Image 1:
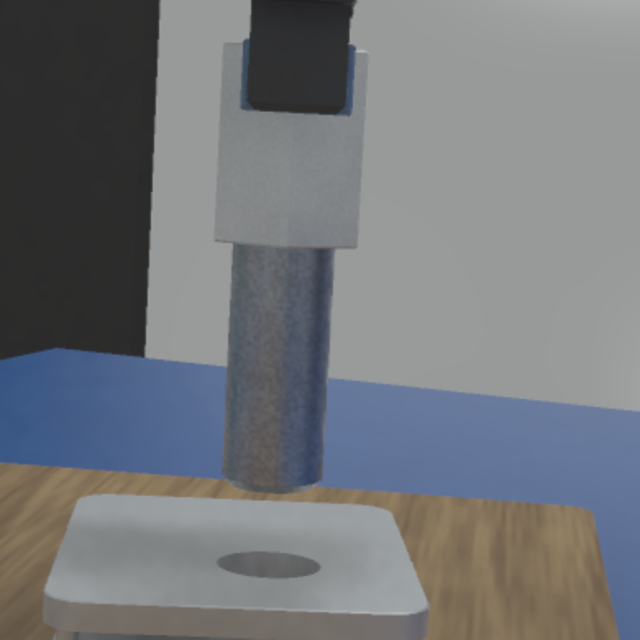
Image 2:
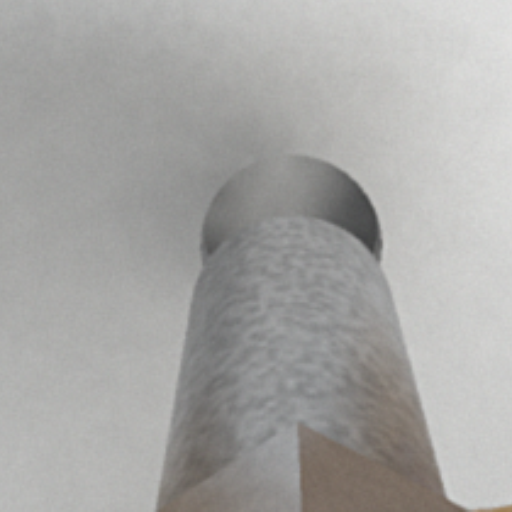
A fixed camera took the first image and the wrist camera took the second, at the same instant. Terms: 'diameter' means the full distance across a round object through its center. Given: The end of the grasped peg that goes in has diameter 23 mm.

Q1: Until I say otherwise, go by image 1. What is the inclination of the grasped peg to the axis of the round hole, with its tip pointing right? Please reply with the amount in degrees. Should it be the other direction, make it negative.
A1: 0
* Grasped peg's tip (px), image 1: [271, 484]
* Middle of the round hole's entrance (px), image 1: [268, 564]
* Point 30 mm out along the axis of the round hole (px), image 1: [275, 435]
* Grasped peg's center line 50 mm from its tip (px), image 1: [283, 265]
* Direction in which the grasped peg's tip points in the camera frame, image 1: [-0.06, 0.99, 0.13]
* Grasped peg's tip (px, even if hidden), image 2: [291, 309]
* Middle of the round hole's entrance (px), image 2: [291, 245]
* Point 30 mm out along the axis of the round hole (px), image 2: [297, 357]
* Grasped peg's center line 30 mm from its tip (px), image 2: [299, 466]
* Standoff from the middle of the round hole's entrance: 18.7 mm
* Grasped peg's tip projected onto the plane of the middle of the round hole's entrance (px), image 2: [288, 246]
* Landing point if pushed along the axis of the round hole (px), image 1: [267, 564]
